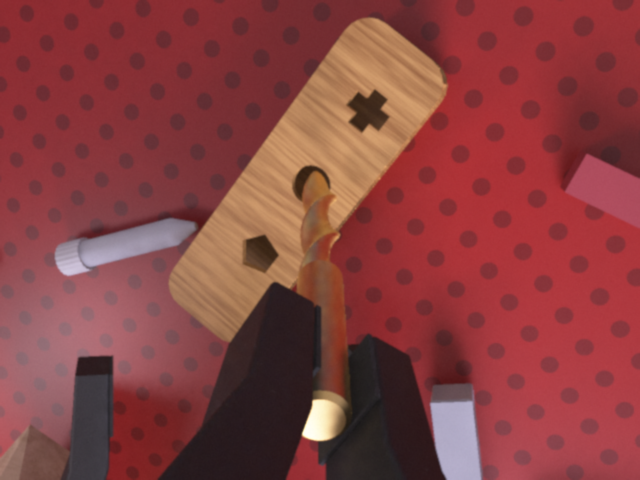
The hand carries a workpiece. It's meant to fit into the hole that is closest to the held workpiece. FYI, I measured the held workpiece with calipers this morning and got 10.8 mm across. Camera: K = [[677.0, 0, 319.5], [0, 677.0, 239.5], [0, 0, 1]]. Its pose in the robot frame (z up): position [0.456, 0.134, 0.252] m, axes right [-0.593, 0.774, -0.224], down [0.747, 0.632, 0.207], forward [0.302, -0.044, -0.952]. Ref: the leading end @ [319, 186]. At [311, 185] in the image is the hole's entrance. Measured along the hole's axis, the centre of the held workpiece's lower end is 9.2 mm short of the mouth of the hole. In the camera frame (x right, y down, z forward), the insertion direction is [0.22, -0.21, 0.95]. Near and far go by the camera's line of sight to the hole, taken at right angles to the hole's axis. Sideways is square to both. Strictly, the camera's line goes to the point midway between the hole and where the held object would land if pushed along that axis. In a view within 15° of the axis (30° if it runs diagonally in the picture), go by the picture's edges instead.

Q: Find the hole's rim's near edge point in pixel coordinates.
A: [327, 175]

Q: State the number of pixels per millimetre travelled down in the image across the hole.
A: 3.0

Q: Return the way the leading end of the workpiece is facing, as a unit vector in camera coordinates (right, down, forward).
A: [0.00, -0.43, 0.90]

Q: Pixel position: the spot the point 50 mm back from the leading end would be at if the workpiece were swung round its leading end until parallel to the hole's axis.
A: [275, 212]

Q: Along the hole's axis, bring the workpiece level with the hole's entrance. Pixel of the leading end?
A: [326, 182]

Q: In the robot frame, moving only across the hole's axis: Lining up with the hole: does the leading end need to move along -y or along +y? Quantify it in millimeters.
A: -y, 3.5 mm

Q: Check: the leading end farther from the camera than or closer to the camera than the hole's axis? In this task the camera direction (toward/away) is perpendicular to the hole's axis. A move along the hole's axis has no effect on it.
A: closer

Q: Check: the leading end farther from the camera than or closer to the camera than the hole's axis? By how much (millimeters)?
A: closer, 5.0 mm

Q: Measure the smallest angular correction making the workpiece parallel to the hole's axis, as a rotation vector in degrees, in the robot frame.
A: [18, -3, 0]

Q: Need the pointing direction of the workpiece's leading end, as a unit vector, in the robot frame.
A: [-0.04, -0.31, -0.95]

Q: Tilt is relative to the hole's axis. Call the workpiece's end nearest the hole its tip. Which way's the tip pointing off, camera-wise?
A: Away from the camera.

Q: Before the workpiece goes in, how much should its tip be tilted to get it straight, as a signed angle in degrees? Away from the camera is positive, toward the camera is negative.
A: -4.6°

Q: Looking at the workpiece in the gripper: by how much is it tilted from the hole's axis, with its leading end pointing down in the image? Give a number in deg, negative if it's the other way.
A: -17.7

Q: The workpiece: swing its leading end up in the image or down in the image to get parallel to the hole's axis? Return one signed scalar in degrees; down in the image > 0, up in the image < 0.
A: 17.7

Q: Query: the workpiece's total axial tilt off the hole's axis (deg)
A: 18.3°
